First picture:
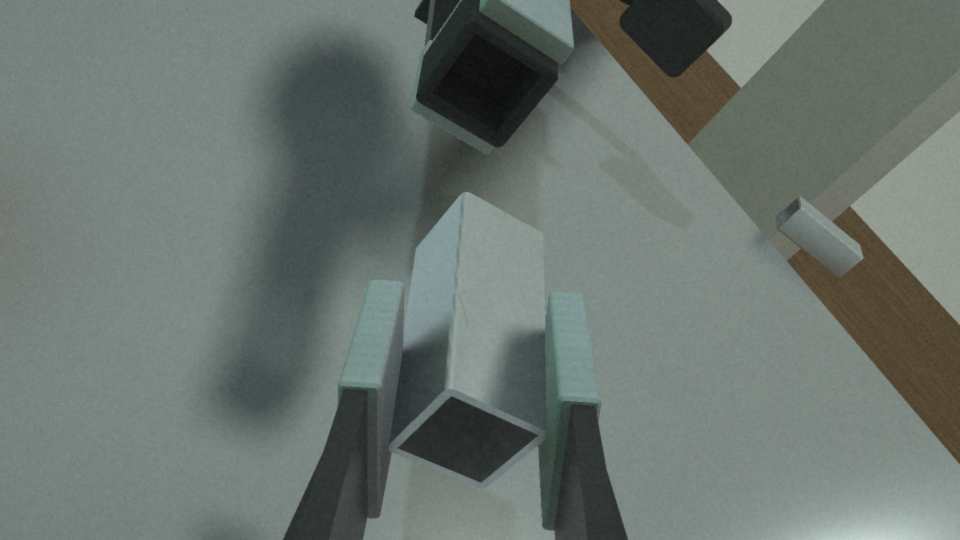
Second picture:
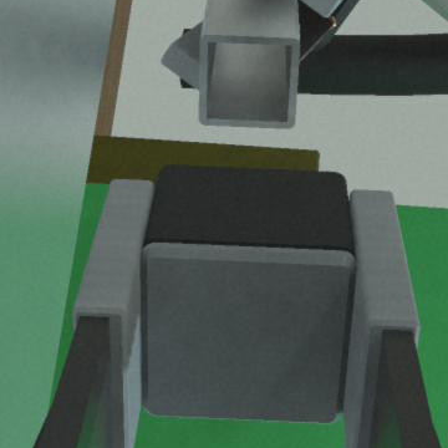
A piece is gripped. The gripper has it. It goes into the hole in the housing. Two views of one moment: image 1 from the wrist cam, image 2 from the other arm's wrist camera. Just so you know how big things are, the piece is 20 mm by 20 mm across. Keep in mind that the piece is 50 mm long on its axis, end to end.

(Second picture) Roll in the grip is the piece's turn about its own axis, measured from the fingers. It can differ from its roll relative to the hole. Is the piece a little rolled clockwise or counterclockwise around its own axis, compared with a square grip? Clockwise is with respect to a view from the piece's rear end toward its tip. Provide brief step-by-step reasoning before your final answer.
Across its tip, its midline runs from (199, 80) to (297, 84)
Square in the fingers, that would run from (206, 57) to (289, 107)
So it's rolled about 31° clockwise
Answer: Clockwise

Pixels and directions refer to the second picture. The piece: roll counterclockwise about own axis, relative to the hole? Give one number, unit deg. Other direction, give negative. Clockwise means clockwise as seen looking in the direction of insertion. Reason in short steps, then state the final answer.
Across its tip, its midline runs from (199, 80) to (297, 84)
Matched to the hole, that would run from (199, 80) to (297, 84)
So it's rolled about 0°
Answer: 0

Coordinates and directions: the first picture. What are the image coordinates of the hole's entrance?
(486, 88)

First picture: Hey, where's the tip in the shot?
(478, 243)

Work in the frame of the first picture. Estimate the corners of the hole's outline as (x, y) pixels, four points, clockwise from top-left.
(474, 36), (541, 79), (496, 135), (431, 96)

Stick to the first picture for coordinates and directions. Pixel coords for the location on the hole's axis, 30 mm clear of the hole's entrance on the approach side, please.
(481, 153)

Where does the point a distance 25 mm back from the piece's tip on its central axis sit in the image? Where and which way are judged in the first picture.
(473, 330)

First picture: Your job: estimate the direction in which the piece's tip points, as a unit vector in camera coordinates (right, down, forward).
[0.04, -0.67, 0.74]

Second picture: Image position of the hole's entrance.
(249, 247)

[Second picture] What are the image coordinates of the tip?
(248, 82)

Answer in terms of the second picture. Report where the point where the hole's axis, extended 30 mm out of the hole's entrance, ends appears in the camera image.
(253, 157)

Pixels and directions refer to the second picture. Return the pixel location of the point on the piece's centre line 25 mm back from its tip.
(250, 38)

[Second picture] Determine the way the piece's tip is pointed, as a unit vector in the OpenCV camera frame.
[-0.02, 0.46, -0.89]

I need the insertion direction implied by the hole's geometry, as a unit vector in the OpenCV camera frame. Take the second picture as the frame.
[-0.02, 0.46, -0.89]

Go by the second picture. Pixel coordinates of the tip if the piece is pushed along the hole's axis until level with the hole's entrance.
(238, 237)

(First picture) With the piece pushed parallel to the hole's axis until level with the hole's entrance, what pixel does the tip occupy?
(487, 95)
